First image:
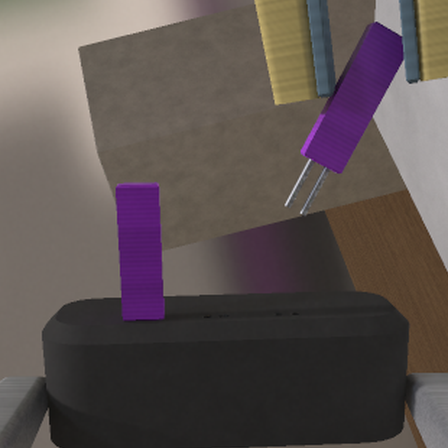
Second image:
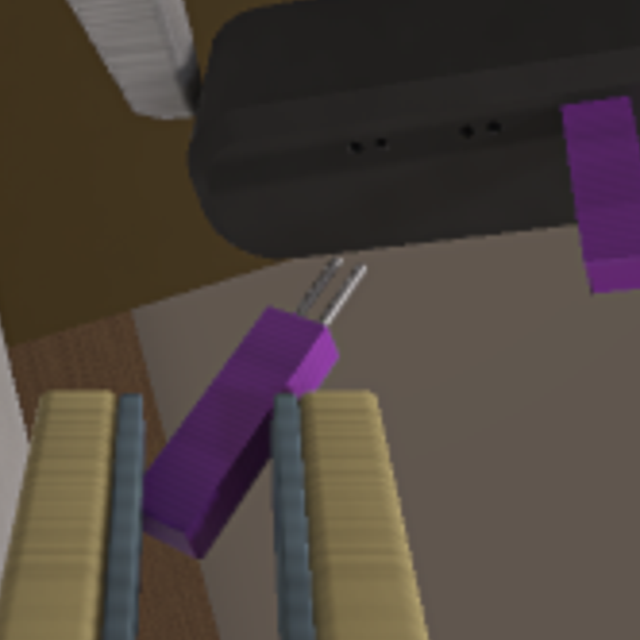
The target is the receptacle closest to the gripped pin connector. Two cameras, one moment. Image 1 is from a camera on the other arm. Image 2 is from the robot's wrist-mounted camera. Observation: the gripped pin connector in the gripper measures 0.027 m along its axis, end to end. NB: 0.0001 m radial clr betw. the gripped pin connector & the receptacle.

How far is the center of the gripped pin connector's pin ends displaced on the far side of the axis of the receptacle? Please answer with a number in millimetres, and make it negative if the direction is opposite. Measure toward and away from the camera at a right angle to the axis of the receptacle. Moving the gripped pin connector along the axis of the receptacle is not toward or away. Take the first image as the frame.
-0.5
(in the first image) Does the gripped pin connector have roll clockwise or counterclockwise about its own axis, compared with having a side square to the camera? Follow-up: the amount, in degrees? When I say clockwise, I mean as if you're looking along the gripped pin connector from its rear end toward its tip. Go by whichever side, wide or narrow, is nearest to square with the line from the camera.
Can't tell exactly from this view: probably between 9° clockwise and 19° counterclockwise. I'd look again from closer, or from another side.
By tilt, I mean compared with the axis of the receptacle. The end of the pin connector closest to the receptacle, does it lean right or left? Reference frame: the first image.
It leans left.
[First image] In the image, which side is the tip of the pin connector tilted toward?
Left
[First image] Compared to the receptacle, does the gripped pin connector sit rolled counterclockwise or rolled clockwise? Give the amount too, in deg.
Can't tell exactly from this view: probably between 8° clockwise and 20° counterclockwise. I'd look again from closer, or from another side.
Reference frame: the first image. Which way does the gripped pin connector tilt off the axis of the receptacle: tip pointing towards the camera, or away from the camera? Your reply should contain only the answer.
towards
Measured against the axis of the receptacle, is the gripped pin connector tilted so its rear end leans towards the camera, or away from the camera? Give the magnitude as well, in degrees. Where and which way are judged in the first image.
away, 5°
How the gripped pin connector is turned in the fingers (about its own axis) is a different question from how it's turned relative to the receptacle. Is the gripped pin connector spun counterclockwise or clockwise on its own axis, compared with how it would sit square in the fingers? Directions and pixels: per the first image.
counterclockwise
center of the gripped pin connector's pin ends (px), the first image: x=294, y=210
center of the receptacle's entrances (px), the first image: x=286, y=314
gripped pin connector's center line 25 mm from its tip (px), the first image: x=381, y=49
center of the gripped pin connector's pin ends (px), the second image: x=349, y=263
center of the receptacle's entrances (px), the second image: x=368, y=146
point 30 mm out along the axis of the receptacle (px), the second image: x=355, y=405
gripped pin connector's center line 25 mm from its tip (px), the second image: x=181, y=504
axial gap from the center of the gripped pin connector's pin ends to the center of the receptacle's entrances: 15.8 mm
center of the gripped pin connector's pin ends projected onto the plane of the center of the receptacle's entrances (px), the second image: x=356, y=142
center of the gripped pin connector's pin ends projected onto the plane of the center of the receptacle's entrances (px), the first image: x=293, y=314
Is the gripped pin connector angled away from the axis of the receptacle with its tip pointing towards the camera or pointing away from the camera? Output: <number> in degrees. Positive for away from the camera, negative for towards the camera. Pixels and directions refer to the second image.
-9
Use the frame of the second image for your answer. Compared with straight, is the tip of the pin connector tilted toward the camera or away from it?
The tip is tilted 9° toward the camera.
